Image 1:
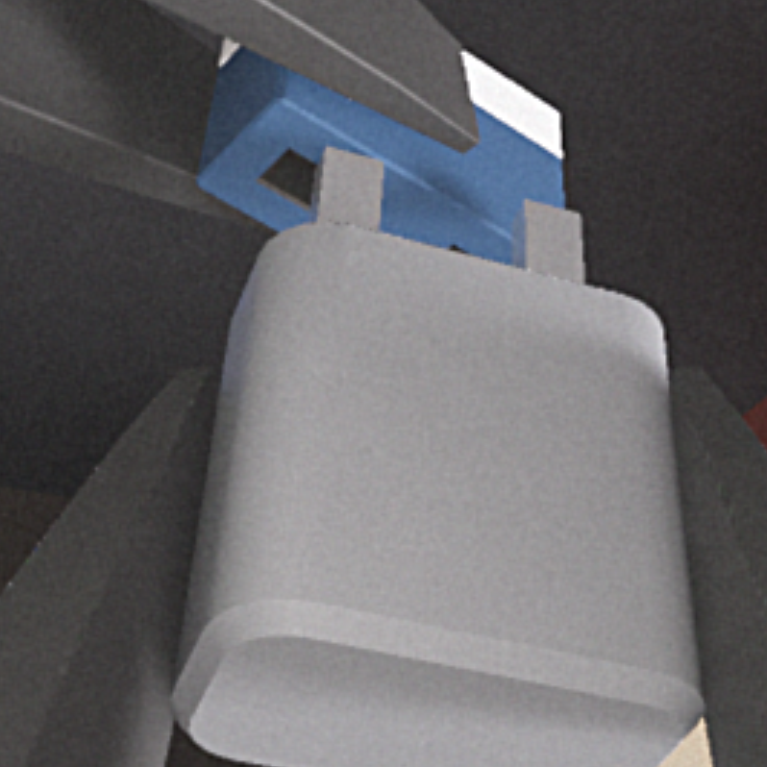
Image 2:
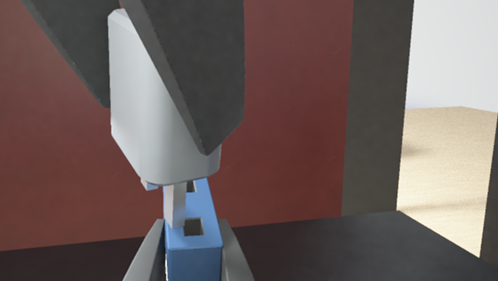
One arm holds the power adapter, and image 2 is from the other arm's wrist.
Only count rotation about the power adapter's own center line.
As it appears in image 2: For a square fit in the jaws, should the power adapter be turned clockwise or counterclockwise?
Counterclockwise

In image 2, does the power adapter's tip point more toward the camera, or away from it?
Away
